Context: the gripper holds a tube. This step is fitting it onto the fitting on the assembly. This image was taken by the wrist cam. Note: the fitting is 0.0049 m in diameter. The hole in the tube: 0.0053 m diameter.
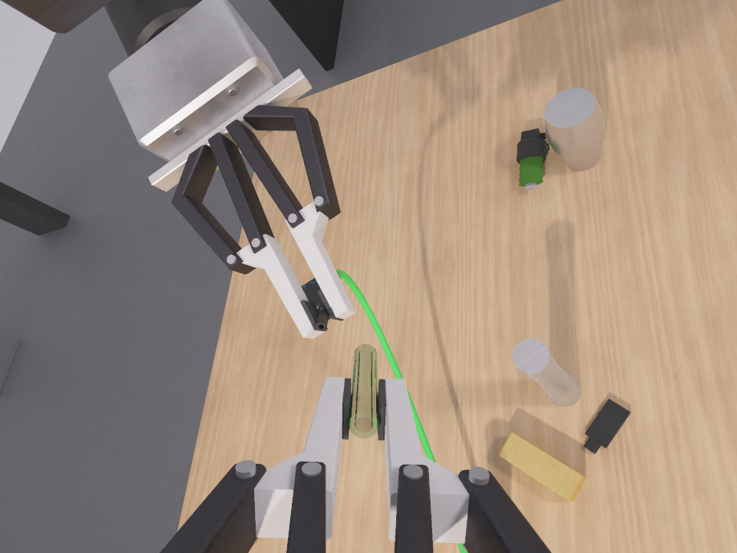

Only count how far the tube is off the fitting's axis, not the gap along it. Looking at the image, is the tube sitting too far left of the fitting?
No
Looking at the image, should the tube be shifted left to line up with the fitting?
Yes
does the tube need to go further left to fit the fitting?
yes
